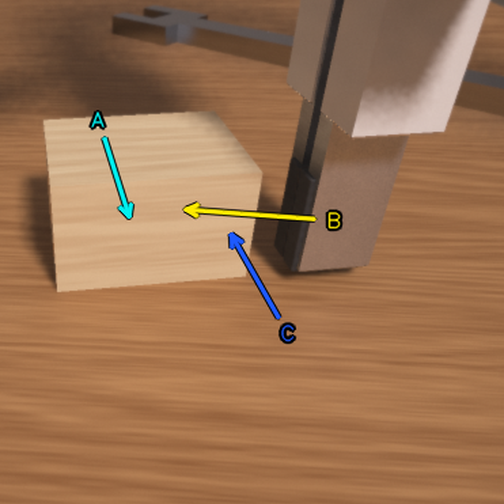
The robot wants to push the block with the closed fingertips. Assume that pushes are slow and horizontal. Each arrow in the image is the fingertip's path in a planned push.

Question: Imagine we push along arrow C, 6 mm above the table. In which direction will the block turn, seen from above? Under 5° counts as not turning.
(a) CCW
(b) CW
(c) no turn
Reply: a
